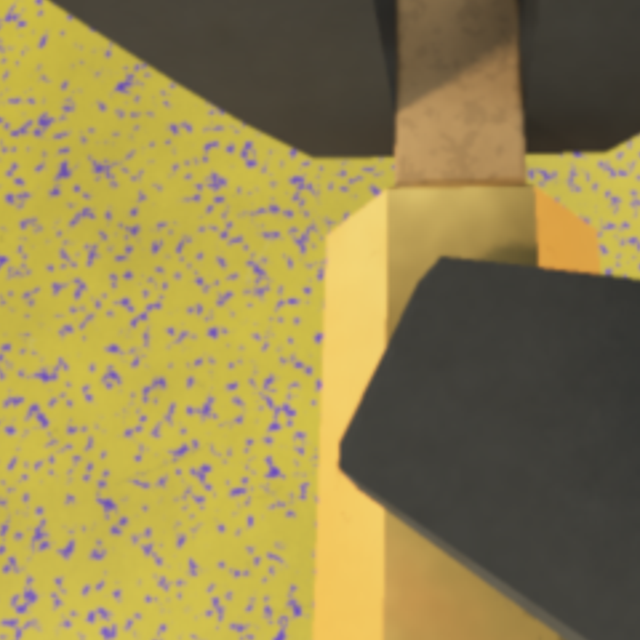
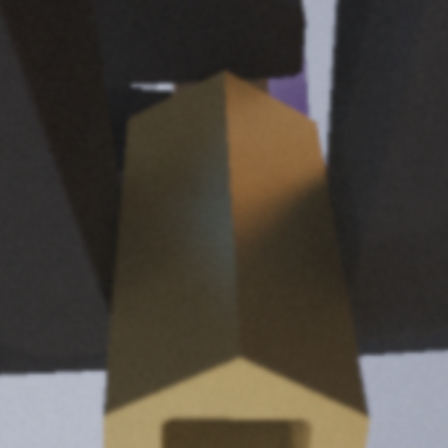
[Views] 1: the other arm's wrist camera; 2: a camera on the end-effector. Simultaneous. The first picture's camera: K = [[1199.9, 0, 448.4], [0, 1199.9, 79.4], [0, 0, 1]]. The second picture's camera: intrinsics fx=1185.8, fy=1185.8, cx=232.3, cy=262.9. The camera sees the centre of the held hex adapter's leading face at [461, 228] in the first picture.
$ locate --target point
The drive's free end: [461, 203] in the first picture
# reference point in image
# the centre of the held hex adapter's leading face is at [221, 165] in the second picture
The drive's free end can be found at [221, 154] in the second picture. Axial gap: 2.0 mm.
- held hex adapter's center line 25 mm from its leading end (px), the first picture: [469, 593]
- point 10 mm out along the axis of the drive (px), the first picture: [464, 334]
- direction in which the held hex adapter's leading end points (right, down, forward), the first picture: [-0.02, -0.88, 0.47]
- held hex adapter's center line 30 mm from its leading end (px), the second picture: [230, 372]
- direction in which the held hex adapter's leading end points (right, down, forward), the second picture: [-0.03, -0.58, 0.81]
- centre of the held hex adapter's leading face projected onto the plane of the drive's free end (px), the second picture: [221, 154]
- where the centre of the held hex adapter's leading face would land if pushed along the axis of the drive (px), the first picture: [461, 203]
